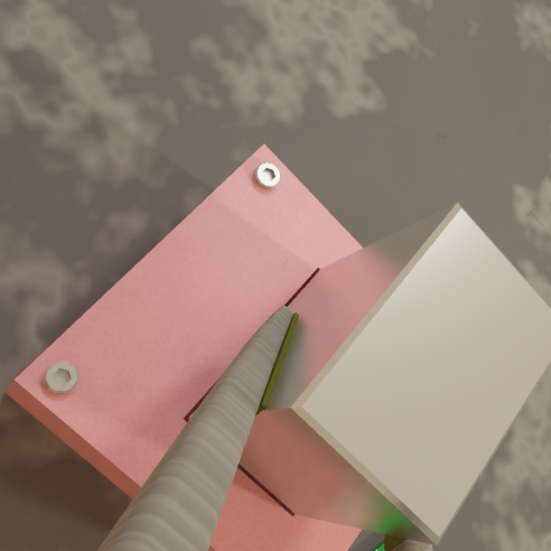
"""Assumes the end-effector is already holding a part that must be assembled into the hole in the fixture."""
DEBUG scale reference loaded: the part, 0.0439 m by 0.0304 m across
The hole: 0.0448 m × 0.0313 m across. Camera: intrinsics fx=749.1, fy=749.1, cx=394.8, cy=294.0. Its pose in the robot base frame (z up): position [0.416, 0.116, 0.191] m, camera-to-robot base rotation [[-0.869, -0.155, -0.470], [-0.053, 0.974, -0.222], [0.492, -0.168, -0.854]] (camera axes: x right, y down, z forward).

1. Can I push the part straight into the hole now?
Yes. It's lined up and straight, so guide it straight in.
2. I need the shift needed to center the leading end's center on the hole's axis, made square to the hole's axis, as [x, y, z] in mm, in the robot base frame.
[-0.1, 0.0, 0.0]
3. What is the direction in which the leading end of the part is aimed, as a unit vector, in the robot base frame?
[0.00, 0.00, -1.00]
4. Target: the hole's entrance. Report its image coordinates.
(306, 387)
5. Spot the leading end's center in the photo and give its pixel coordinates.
(307, 387)
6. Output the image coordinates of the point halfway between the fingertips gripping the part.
(344, 374)
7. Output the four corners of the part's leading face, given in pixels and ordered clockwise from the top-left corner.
(320, 274), (404, 360), (294, 508), (193, 417)
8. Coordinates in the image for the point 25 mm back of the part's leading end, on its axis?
(359, 378)
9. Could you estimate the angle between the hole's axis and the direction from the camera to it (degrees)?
23
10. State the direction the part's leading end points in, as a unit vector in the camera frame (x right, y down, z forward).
[-0.49, 0.17, 0.85]
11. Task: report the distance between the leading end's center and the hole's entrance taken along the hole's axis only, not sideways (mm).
1
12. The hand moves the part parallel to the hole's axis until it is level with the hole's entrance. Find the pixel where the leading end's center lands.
(305, 387)
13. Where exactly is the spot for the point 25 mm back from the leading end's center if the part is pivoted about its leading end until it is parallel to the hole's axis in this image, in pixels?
(359, 378)
